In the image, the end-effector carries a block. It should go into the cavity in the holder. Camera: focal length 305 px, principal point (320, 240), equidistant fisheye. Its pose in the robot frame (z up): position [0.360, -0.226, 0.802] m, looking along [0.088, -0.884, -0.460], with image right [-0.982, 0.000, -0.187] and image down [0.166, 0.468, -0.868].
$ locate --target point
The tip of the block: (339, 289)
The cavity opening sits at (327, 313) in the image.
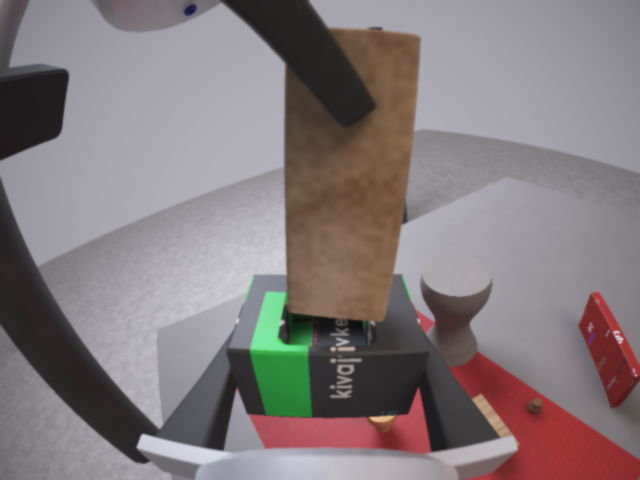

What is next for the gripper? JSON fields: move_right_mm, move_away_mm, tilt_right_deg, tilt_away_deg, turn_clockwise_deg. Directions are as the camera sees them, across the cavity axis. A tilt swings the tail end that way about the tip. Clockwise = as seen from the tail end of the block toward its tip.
{"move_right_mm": -4.3, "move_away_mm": 1.5, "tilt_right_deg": -3, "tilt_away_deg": 1, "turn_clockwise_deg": -6}

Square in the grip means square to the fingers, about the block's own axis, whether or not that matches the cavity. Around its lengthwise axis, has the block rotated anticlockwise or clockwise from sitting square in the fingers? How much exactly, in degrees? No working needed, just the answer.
Clockwise, 6 deg

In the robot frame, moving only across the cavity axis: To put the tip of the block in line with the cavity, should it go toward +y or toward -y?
-y

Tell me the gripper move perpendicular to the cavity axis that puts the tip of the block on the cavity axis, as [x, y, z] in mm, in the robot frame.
[4.2, -1.6, 0.7]
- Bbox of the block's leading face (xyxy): [288, 263, 382, 322]
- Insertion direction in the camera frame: [0.01, 0.90, 0.44]
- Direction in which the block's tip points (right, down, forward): [-0.03, 0.89, 0.46]
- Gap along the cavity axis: 0.0123 m
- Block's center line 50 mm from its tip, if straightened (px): (341, 146)
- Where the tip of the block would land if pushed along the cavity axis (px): (338, 315)
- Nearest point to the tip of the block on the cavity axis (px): (327, 287)
